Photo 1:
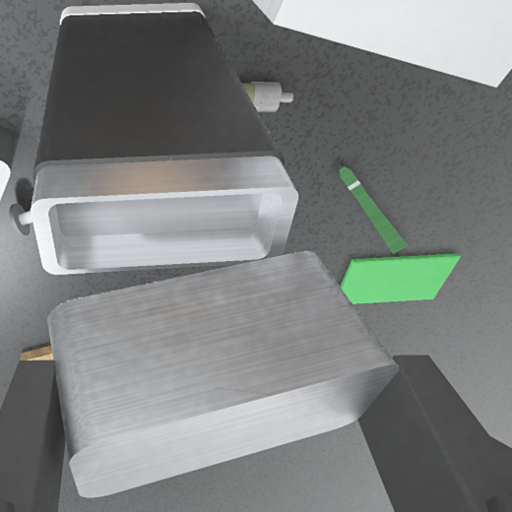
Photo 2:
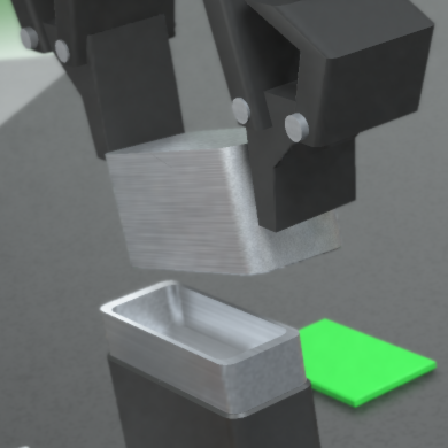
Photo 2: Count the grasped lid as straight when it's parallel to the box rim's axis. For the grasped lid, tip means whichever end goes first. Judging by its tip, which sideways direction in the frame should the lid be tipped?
Left
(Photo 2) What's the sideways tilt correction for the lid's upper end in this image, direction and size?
Right, 3°
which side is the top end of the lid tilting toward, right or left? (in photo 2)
left
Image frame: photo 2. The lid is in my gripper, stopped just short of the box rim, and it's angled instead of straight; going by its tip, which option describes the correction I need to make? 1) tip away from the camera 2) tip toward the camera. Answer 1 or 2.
1
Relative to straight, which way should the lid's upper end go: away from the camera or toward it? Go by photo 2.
Its upper end should go toward the camera.
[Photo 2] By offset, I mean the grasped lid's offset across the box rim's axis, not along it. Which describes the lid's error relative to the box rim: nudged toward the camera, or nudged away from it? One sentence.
It's nudged away from the camera.
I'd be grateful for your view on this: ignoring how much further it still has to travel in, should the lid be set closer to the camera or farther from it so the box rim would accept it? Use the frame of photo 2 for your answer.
closer
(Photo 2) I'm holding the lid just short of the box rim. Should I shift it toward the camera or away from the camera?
I should shift it toward the camera.
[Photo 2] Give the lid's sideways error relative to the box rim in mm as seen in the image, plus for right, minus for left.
+9.1 mm
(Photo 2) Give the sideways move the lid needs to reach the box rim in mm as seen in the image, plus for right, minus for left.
-9.1 mm
